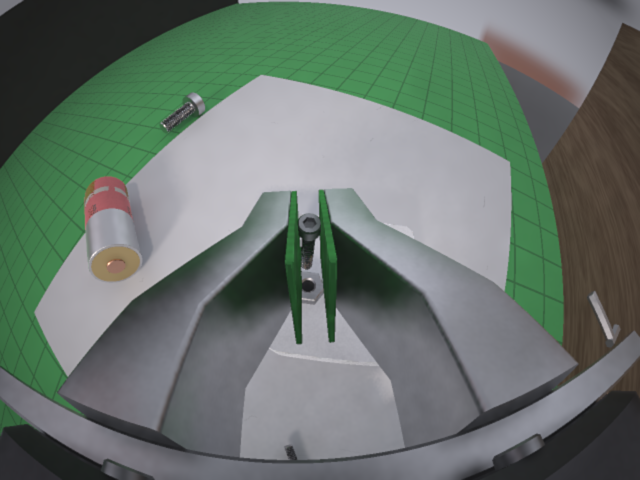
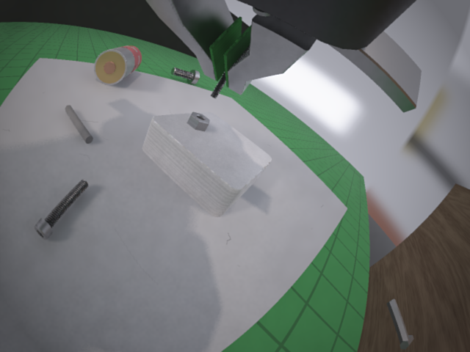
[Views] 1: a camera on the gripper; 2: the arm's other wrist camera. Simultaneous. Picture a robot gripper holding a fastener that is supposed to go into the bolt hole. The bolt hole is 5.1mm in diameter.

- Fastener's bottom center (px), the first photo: (306,264)
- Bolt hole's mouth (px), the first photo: (307,285)
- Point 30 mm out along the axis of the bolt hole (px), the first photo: (305,250)
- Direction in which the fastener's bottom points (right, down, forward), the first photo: [-0.07, 0.48, 0.88]
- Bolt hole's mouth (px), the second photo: (200,117)
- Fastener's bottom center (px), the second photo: (213,96)
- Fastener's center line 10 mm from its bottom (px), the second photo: (222,82)
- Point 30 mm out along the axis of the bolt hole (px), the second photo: (225,72)
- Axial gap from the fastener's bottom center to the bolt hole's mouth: 14 mm
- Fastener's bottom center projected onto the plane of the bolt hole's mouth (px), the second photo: (202,116)
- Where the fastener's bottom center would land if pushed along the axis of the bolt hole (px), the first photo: (307,279)
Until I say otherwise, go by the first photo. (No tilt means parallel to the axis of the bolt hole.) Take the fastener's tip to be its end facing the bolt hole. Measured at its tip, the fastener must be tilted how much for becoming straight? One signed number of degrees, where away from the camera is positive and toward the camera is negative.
-2.8°
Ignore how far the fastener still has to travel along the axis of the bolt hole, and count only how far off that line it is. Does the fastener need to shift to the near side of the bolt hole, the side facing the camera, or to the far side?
near
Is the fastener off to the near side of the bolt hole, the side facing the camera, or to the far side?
far
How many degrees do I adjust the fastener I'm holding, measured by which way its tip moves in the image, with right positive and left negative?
2.8°
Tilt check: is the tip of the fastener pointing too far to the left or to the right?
left
